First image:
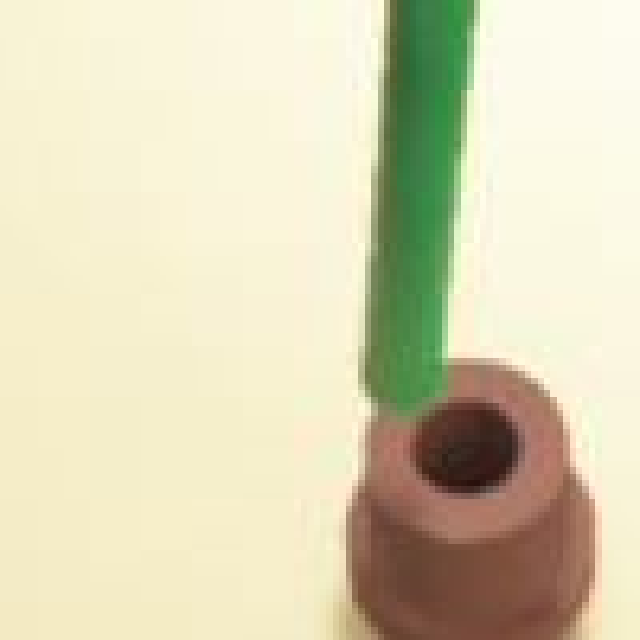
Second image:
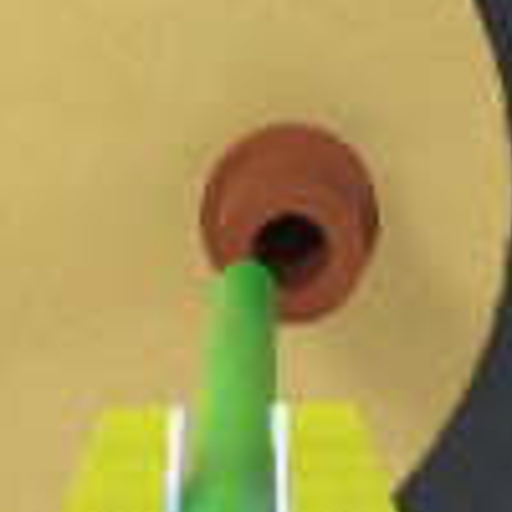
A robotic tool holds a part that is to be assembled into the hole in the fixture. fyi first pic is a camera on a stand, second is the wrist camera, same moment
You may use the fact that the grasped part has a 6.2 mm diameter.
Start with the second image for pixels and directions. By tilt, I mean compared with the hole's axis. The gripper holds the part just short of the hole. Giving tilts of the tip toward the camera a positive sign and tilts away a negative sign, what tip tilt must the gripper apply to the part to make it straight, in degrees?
+6°
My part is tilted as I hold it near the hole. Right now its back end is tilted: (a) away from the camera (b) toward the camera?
b
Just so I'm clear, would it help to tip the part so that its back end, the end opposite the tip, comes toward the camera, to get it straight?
No
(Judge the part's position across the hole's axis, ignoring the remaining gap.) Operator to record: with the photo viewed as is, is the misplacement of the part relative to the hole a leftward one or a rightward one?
Leftward
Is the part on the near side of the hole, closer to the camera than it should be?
No
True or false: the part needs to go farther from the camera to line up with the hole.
False
